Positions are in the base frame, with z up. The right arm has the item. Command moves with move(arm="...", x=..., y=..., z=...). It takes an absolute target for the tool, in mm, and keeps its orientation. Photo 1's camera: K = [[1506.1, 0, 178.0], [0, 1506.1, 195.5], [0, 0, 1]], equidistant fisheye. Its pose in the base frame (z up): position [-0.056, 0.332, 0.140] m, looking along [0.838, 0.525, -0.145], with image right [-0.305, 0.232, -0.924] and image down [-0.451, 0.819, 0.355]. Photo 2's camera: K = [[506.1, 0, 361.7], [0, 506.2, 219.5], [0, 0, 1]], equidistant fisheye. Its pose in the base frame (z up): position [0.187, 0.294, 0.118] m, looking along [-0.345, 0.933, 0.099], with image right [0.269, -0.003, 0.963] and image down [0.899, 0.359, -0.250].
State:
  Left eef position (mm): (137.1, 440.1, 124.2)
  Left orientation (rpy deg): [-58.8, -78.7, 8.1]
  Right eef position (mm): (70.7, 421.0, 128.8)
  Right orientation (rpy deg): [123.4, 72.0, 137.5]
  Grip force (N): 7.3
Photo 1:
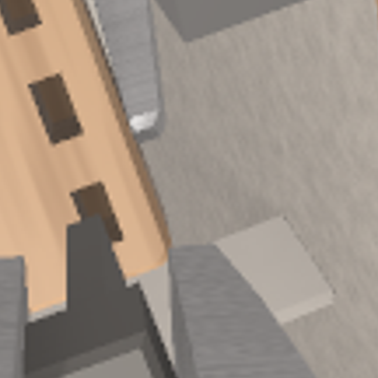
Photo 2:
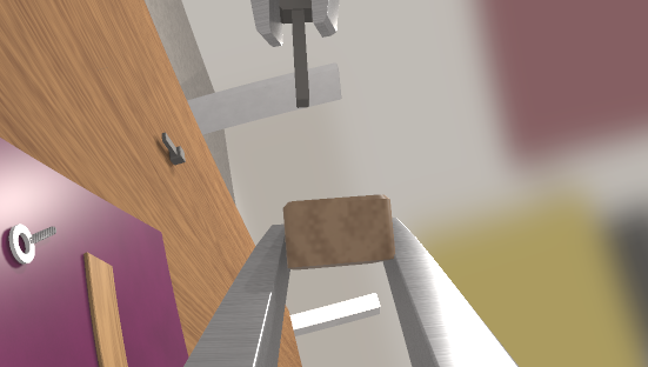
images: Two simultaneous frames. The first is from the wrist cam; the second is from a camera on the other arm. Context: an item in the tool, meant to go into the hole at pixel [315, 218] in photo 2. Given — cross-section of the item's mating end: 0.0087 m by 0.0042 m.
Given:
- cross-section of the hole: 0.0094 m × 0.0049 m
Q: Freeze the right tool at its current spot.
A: move(arm="right", x=70.7, y=421.0, z=128.8)
